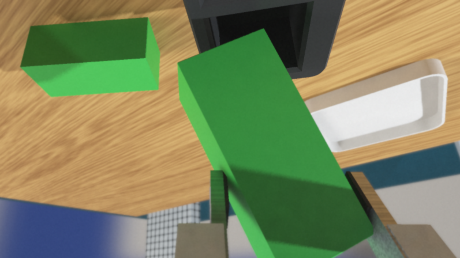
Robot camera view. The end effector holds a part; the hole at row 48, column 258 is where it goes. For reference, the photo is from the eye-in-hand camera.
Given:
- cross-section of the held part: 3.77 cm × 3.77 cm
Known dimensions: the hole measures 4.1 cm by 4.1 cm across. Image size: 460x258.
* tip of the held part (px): (216, 67)
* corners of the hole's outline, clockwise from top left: (208, 21), (308, 5), (298, 69), (221, 79)
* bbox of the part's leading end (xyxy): [177, 28, 262, 98]
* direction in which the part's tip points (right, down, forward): [-0.44, -0.89, 0.12]
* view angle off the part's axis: 68°
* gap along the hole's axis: 13 mm
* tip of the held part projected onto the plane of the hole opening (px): (215, 45)
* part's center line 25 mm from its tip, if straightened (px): (218, 115)

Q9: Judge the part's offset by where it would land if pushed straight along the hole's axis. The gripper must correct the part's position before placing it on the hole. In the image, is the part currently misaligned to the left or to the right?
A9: To the left

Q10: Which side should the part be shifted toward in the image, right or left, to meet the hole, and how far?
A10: Right, 20 mm

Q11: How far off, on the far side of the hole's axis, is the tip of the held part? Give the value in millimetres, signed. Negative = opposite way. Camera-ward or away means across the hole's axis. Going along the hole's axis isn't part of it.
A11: -6

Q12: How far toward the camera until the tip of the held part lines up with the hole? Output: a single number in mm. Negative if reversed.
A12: -6

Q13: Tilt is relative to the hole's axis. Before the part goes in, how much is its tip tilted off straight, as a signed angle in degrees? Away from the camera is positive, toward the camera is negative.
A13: -17°

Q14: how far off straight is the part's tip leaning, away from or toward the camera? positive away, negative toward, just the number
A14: -17°

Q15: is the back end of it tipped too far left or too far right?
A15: right

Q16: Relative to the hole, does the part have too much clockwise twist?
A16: Yes.

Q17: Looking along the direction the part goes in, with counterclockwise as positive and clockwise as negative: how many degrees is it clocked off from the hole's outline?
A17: -12°
